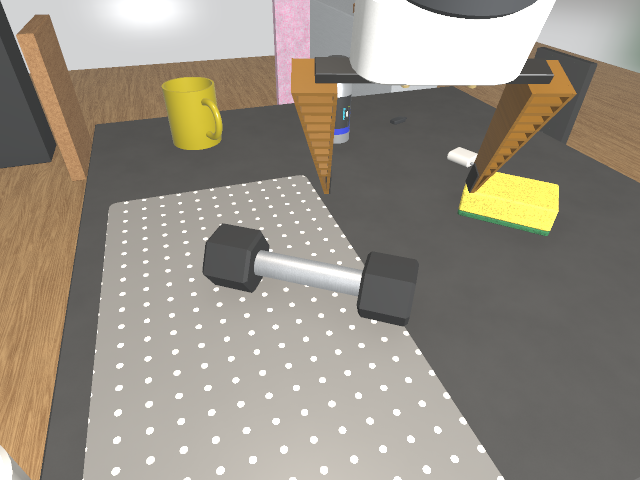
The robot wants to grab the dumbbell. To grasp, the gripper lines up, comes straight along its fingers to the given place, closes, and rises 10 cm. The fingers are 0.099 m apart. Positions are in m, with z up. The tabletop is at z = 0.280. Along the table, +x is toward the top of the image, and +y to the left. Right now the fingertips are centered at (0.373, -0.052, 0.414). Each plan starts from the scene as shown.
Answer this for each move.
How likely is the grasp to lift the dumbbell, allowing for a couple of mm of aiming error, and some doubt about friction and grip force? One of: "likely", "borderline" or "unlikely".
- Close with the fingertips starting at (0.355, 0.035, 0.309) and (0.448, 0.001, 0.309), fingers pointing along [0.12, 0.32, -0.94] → borderline
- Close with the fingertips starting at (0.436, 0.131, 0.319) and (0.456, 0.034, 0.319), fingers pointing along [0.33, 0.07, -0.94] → unlikely
